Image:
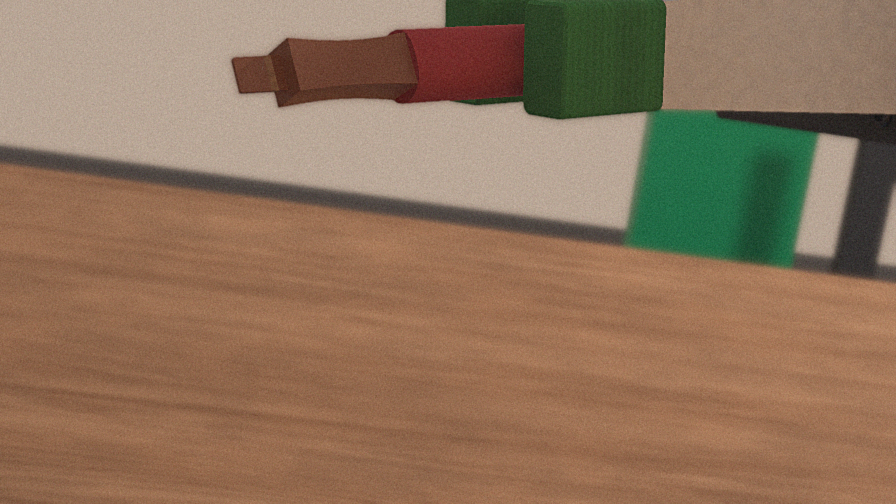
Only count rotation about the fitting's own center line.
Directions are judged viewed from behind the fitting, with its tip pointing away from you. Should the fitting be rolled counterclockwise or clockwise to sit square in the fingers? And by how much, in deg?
counterclockwise, 27°

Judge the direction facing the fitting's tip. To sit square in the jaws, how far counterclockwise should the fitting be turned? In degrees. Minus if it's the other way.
-27

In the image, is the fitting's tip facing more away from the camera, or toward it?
toward

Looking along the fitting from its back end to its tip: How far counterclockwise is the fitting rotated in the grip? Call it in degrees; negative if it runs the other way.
-27
